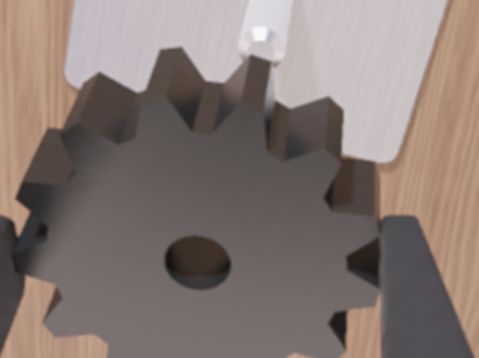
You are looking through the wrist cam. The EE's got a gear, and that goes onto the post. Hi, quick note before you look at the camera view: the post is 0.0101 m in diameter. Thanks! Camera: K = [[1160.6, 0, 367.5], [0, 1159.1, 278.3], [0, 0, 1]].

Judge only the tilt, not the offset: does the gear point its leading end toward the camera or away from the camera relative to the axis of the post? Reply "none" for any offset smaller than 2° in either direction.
toward
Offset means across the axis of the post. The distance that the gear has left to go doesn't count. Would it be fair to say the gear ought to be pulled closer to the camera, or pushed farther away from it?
pushed
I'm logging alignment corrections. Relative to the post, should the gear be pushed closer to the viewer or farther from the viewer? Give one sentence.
It should be pushed farther from the viewer.
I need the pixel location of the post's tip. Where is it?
(260, 53)
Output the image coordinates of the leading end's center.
(210, 205)
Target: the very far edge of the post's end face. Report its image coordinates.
(257, 65)
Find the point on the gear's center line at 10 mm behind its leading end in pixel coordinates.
(202, 240)
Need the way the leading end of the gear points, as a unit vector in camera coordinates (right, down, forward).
[0.01, -0.59, 0.81]
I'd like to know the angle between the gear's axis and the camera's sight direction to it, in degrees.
34°
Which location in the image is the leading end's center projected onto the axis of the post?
(227, 215)
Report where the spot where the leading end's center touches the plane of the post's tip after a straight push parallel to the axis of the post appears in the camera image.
(247, 45)
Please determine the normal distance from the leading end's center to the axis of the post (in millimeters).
3.3 mm
